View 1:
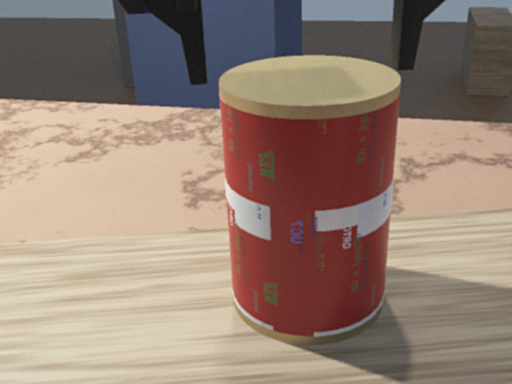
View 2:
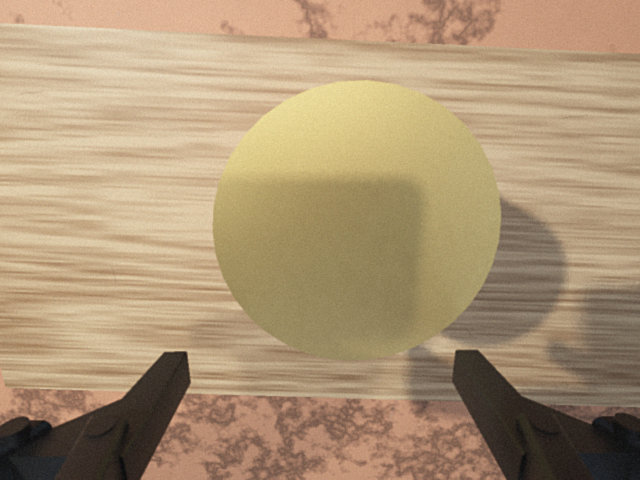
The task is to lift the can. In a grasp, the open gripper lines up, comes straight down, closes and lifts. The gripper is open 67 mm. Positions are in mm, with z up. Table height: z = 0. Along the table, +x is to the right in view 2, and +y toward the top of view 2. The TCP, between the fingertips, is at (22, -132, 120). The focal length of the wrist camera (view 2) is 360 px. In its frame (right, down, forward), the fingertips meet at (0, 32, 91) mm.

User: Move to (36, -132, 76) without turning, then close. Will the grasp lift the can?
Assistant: No.

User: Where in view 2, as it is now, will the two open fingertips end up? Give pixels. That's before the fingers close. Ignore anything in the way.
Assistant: (267, 293) and (447, 292)

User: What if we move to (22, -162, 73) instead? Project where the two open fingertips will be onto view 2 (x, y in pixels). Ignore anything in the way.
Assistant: (237, 360) and (403, 359)

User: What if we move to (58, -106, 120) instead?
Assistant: (333, 270) and (619, 269)
